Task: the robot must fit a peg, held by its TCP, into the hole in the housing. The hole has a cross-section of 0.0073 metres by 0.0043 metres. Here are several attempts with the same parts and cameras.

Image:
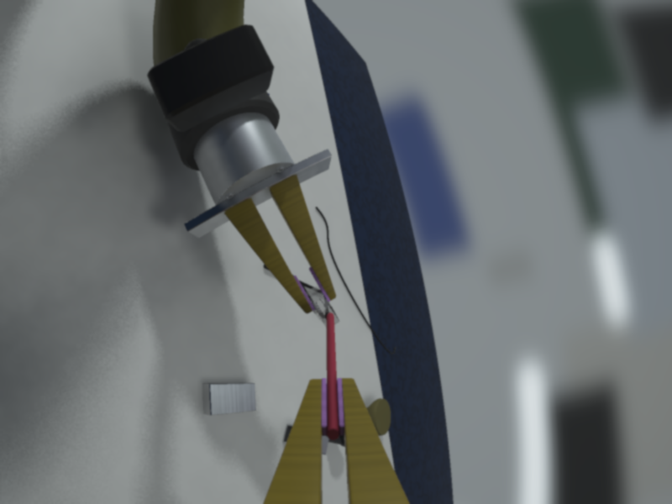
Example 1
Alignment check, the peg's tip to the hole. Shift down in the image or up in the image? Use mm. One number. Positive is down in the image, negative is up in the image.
7.6
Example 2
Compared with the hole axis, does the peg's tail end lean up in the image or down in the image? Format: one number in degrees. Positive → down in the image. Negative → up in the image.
7
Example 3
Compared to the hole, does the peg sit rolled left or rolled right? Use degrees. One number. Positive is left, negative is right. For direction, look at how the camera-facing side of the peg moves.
-26
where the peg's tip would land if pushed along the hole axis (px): (322, 306)

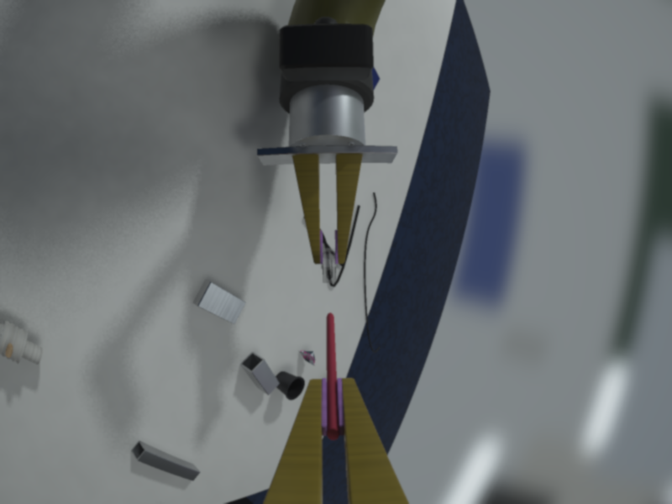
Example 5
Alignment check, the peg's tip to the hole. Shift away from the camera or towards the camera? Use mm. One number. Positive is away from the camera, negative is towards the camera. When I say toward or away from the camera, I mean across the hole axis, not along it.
0.0
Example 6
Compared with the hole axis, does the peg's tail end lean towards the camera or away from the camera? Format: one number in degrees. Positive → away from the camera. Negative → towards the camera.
0
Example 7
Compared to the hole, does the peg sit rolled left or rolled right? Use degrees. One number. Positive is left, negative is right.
0
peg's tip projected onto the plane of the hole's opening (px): (329, 275)

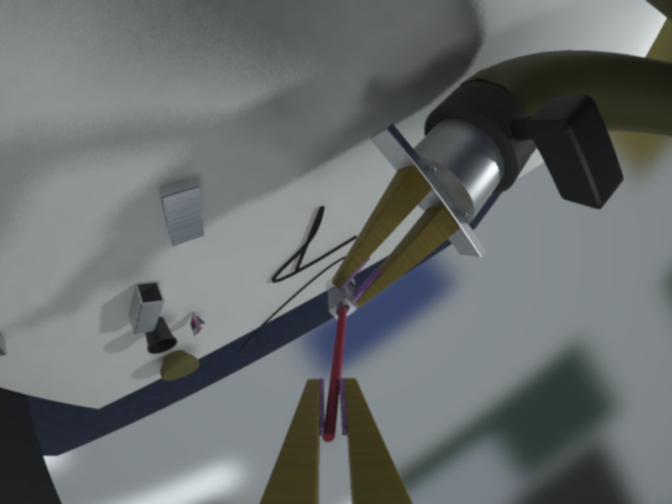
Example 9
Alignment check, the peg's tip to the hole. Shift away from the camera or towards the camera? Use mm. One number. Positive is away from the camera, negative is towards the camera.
0.0
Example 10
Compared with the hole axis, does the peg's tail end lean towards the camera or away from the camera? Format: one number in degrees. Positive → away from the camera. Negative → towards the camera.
5
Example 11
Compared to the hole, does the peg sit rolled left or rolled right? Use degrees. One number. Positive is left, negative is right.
35
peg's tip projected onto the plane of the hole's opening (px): (342, 310)

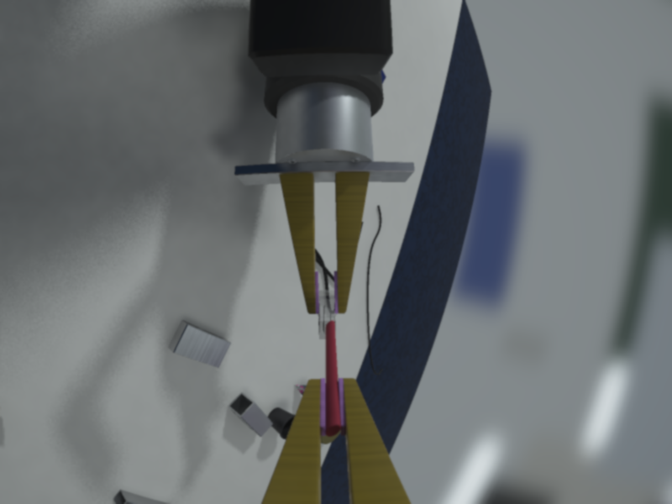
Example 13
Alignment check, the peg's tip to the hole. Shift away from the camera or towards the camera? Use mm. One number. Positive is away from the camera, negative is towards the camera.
3.3
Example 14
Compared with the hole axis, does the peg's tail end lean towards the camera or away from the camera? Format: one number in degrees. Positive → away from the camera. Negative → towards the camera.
-5
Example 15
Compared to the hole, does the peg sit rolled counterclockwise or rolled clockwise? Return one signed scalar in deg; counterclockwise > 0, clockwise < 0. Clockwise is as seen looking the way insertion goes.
-31
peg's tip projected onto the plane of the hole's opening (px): (330, 325)

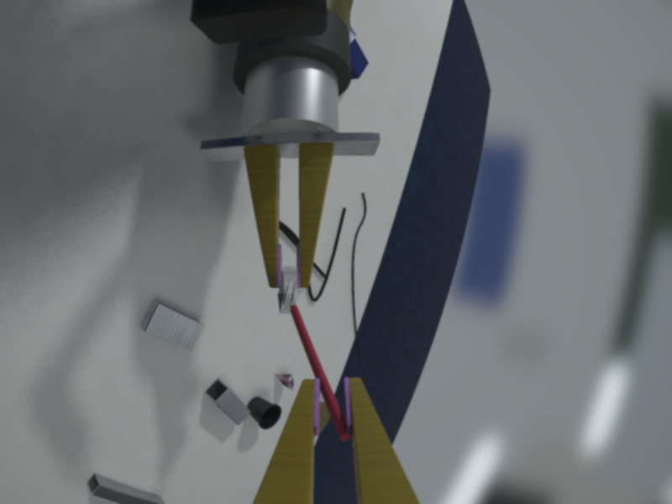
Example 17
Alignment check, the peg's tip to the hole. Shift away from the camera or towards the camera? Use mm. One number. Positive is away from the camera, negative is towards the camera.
-0.5
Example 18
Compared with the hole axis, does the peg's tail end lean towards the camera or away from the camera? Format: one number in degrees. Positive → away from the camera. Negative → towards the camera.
4
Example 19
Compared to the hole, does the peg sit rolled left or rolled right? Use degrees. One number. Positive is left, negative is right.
0
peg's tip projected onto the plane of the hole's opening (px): (294, 306)

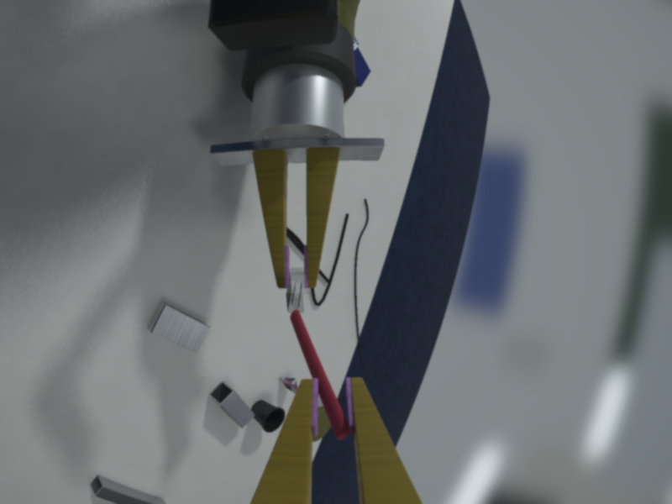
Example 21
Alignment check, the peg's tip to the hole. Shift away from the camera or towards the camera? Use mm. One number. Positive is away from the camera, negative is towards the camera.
-2.8
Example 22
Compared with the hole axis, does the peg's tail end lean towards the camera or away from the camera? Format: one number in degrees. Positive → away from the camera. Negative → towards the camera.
2
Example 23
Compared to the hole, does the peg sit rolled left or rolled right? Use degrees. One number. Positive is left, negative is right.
-30
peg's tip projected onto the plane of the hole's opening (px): (295, 308)

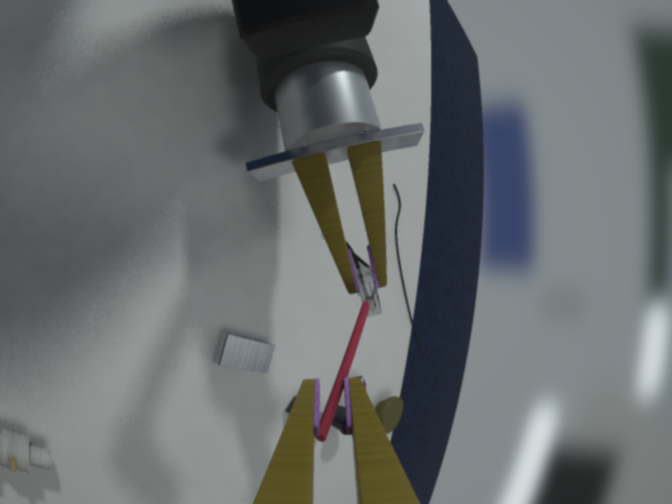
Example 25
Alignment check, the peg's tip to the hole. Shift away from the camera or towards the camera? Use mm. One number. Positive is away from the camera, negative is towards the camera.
2.6
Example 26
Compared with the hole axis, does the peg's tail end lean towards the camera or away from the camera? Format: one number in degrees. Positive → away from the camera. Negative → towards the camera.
6
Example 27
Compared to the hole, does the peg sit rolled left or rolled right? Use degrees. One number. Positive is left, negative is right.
-12
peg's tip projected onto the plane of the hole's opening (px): (365, 303)

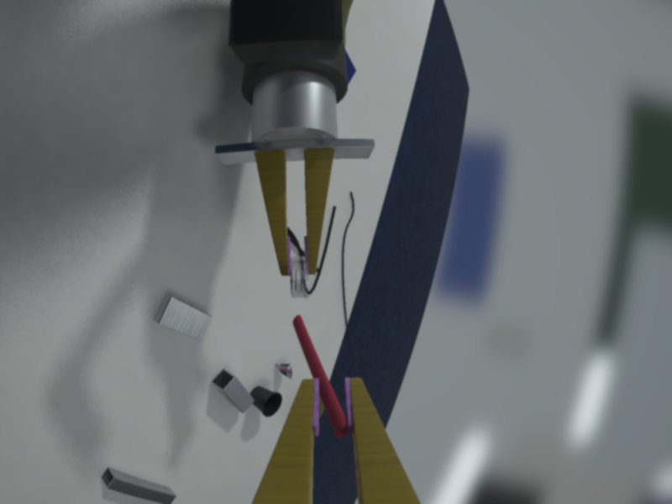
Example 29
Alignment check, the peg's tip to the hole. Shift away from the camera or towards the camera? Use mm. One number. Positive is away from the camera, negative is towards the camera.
-4.5
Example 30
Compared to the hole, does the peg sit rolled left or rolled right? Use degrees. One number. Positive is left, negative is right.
-26
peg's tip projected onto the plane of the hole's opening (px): (297, 295)
